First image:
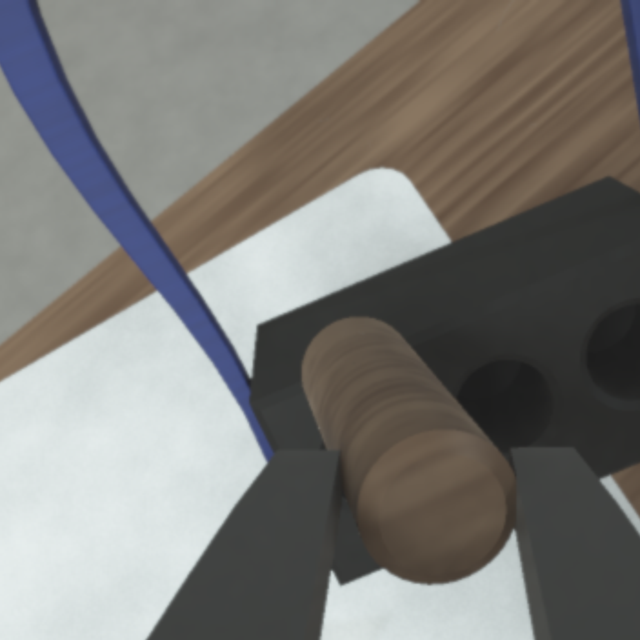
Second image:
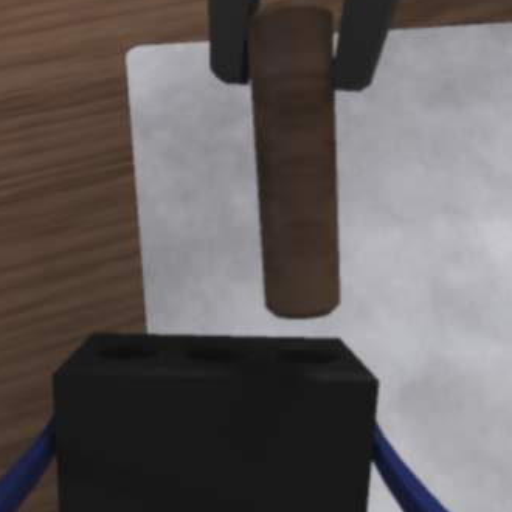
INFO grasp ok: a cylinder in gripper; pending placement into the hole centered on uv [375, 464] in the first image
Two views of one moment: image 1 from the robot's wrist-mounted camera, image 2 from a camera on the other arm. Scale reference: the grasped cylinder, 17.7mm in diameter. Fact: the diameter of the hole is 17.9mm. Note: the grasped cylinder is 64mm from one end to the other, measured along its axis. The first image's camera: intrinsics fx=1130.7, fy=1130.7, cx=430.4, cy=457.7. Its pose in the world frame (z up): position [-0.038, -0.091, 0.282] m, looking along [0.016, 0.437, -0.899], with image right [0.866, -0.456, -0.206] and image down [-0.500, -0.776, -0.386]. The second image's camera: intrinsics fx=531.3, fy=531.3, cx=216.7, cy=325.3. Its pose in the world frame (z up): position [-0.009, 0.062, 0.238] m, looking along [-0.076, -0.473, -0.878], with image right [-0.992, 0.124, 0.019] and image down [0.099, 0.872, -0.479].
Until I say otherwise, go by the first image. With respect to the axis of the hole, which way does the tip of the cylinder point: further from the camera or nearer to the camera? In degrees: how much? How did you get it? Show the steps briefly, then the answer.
If it were straight, the cylinder would be seen about 18° from end-on
It's seen about 16° from end-on
Its tail end leans 18 - 16 = 2° nearer to the camera, so its tip points further from the camera
Final answer: further, 2°
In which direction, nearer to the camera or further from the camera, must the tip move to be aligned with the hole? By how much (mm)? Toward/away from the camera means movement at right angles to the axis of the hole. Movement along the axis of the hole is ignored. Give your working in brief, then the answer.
The first image: tip at [356, 369], hole at [375, 464]
The second image: tip at [302, 312], hole at [304, 353]
Let g be the gap along the axis, d the offset away from the first image's camera, and s the offset to the right in the first image
s ≈ -0.3 mm
In the first image it looks -15.2 mm out along the axis: 0.38 g + 0.92 d = -15.2
In the second image it looks 9.5 mm out along the axis: 0.96 g + 0.26 d + 0.01 s = 9.5
Solving: g = 16.2 mm, d = -23.2 mm
Final answer: further, 23.2 mm
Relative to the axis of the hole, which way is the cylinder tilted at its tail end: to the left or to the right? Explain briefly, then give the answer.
Tip at [356, 369]
50 mm back along its center line: [417, 471]
If it were straight, that would be at [379, 498]
The difference has a component of 41.7 px to the right
At about 8.58 px/mm, that's 41.7 / 8.58 = 4.9 mm
Its tail end leans asin(4.9 / 50) = 6° that way, so its tip points to the left
Final answer: right
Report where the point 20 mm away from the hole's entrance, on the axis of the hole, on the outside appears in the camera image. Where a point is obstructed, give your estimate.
[384, 511]
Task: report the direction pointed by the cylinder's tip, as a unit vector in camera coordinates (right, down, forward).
[-0.20, -0.31, 0.93]
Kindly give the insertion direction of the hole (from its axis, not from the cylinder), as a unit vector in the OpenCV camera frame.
[-0.12, -0.37, 0.92]
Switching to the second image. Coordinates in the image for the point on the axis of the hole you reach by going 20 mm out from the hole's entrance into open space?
[308, 283]
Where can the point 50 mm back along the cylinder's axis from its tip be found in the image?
[292, 84]
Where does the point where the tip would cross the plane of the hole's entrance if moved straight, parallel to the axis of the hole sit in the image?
[298, 377]
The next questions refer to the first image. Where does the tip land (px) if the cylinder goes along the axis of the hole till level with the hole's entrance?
[351, 341]
